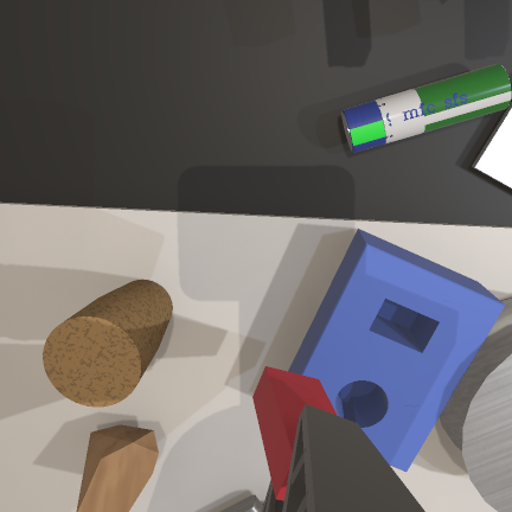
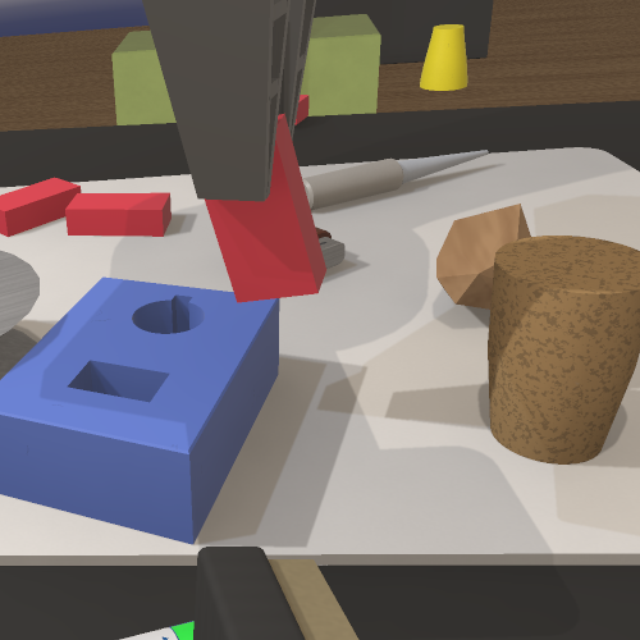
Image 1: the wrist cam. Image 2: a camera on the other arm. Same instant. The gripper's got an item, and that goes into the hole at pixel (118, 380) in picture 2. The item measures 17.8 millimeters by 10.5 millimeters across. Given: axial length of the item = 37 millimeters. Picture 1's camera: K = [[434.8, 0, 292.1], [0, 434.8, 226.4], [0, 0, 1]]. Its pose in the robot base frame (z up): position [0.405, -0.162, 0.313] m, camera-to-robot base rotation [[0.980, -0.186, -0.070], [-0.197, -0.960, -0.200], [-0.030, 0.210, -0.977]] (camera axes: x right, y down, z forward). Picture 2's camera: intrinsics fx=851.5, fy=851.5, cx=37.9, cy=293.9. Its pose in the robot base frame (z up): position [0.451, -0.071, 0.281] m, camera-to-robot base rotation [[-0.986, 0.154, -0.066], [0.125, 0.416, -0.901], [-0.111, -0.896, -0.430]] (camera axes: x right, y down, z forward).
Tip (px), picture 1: (286, 388)
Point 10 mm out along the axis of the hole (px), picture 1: (411, 340)
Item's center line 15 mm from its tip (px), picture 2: (264, 225)
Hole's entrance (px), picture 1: (404, 326)
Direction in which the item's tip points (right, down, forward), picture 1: [-0.22, -0.23, 0.95]
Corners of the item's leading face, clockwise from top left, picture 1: (265, 365), (319, 379), (306, 409), (252, 397)
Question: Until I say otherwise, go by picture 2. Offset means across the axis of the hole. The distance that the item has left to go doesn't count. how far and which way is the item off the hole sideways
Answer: 36 mm right
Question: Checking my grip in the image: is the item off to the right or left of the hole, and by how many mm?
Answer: Right, 36 mm
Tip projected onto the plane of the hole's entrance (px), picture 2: (281, 337)
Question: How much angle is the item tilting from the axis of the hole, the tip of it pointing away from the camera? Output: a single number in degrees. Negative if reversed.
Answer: -0.4
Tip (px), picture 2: (281, 286)
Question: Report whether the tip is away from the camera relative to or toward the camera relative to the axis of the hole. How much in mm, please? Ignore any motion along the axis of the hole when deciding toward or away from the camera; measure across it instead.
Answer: Away, 17 mm
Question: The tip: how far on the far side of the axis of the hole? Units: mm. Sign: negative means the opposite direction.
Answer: +17
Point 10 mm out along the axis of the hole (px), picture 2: (115, 339)
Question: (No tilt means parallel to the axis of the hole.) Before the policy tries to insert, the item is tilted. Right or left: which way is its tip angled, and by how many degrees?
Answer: Right, 14.8 degrees
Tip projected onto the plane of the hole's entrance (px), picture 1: (288, 365)
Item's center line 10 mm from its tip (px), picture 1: (293, 409)
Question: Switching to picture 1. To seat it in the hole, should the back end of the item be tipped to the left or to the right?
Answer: left
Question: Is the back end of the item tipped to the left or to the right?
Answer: right
